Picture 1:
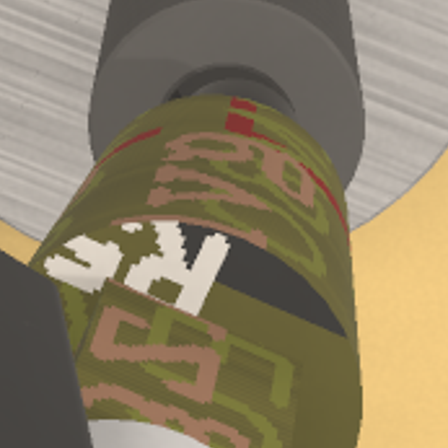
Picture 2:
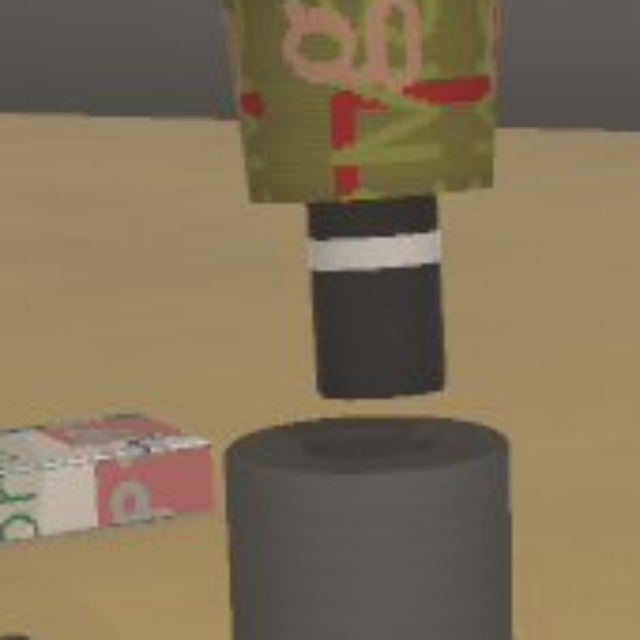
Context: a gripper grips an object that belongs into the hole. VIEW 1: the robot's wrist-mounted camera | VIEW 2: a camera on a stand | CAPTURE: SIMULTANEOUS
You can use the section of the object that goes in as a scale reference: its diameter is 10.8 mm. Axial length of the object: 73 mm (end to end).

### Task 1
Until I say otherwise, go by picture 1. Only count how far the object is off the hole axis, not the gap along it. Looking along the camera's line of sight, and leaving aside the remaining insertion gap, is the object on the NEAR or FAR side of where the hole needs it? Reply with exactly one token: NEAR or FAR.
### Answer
NEAR
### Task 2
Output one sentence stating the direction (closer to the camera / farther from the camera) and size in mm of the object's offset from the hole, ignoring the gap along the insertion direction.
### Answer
The object is 1.1 mm closer to the camera.
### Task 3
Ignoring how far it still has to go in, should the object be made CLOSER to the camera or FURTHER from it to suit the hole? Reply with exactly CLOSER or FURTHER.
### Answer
FURTHER
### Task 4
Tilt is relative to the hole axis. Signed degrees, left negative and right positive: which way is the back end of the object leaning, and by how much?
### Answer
-5.4°
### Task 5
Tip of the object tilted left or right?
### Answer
Right
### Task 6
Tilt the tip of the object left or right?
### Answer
Left
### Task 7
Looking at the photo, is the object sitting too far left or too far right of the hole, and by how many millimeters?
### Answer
Too far right, 1.0 mm
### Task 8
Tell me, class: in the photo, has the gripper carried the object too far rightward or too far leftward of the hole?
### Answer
It has carried it too far rightward.
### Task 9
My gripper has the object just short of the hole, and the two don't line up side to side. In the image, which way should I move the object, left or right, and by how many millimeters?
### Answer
Left, 1.0 mm
